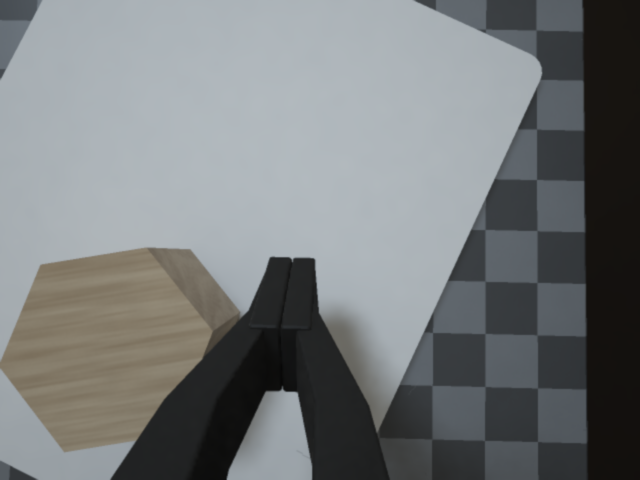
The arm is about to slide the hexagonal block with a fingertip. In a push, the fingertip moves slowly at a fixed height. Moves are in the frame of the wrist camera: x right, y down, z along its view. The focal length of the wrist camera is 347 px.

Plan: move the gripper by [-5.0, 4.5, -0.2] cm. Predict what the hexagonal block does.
It slides, and turns clockwise by about 45° (seen from above).

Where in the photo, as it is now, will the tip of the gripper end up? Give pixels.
[150, 413]

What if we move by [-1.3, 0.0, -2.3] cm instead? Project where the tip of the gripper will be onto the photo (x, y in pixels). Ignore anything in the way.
[242, 296]

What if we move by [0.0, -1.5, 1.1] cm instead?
[295, 244]

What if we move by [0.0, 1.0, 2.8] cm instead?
[297, 300]

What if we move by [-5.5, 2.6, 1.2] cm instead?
[155, 347]
